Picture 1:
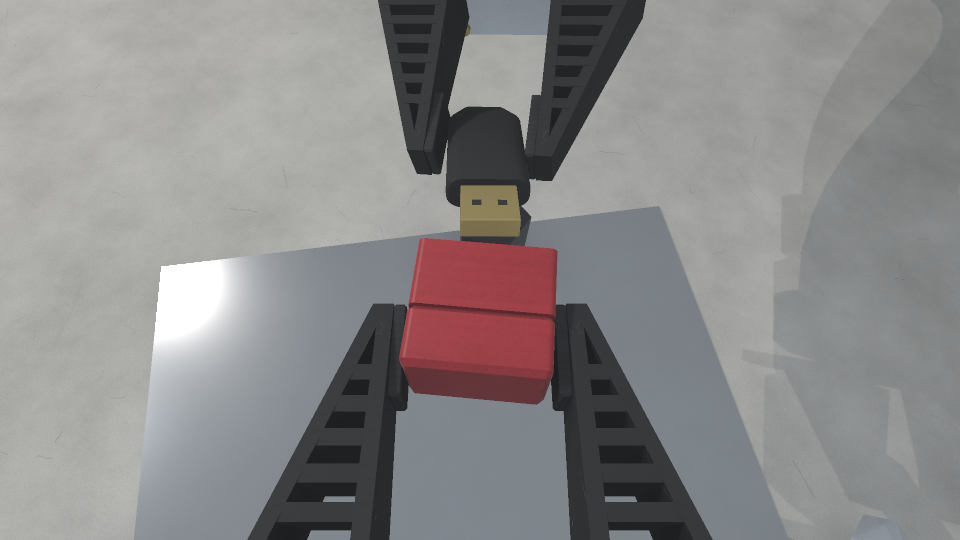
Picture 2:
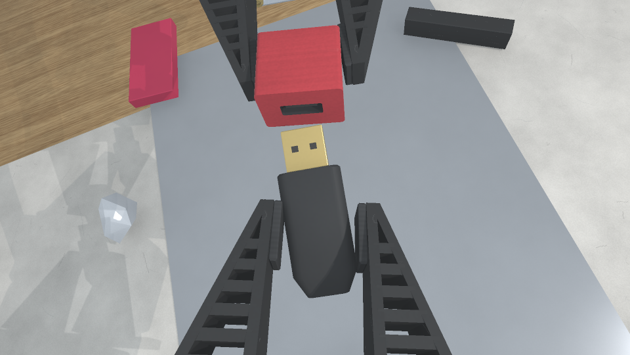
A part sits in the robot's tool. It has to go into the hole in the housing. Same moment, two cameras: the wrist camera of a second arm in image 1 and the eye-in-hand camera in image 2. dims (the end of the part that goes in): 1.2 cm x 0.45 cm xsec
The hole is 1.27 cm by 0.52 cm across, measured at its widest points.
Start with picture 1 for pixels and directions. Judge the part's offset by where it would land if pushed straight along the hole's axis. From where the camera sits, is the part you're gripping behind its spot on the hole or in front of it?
In front

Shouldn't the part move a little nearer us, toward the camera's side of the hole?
No

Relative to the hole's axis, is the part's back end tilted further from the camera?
Yes

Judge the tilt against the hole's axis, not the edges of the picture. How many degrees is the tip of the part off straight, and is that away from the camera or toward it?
19°, toward the camera

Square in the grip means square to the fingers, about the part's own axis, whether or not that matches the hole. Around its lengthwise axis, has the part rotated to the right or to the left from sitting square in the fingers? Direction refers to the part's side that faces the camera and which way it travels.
Right
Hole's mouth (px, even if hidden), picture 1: [487, 266]
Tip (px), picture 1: [490, 228]
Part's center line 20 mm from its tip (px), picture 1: [487, 173]
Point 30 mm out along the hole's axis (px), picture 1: [499, 148]
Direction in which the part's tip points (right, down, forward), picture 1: [0.02, 0.68, -0.74]
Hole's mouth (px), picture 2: [301, 109]
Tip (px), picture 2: [301, 129]
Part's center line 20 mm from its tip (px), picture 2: [313, 197]
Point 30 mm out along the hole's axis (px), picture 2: [302, 204]
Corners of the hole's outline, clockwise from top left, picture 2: [279, 106], [322, 103], [323, 112], [282, 115]
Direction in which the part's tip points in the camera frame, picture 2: [-0.16, -0.98, 0.07]
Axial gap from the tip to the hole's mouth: 8 mm
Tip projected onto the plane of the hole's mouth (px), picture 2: [301, 106]
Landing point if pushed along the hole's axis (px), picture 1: [486, 262]
